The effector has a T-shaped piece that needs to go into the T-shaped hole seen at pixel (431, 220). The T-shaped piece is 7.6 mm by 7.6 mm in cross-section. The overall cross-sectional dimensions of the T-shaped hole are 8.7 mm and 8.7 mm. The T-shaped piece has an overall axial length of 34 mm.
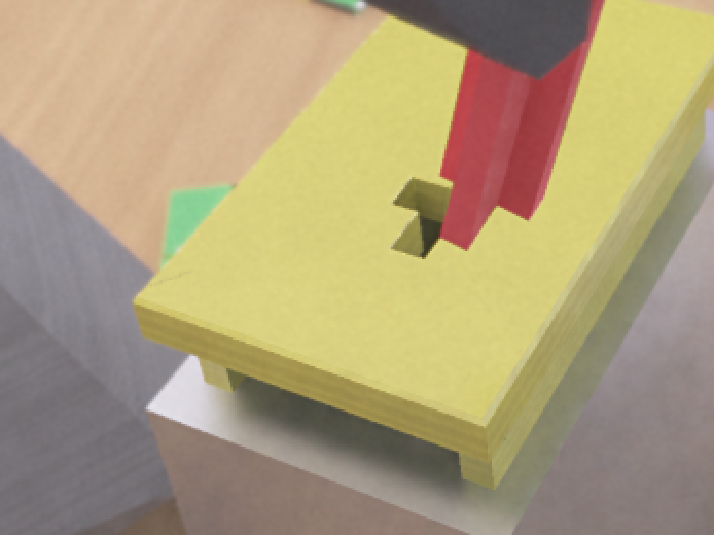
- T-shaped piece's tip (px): (476, 211)
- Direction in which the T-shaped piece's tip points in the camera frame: [-0.13, 0.62, 0.77]
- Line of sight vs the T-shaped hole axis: 47°
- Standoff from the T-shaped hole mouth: 11.7 mm
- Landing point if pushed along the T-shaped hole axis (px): (488, 319)

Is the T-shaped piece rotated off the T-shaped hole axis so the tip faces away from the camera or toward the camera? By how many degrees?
13° away

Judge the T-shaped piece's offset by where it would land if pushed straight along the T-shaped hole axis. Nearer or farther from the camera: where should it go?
farther

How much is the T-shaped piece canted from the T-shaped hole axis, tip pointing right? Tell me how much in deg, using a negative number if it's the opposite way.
-12
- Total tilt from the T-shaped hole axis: 17°
